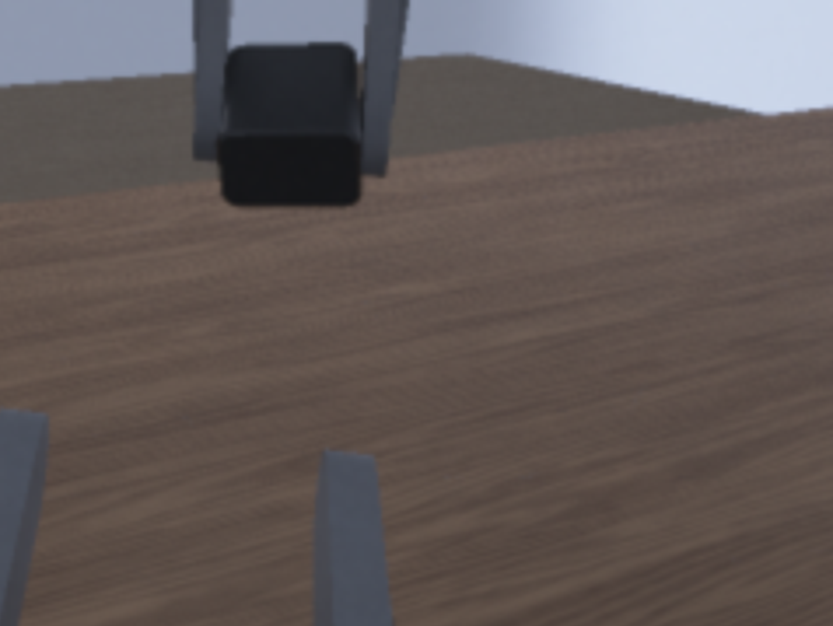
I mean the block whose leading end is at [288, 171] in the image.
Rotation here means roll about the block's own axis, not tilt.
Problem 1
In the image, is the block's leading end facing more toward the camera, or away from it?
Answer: Toward

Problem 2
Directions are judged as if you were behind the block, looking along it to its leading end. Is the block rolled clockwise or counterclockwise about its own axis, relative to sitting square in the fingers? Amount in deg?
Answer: Clockwise, 7°

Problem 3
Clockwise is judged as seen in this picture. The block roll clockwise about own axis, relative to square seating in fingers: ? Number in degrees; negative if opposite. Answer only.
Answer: -7

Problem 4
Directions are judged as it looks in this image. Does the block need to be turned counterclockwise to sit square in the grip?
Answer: No
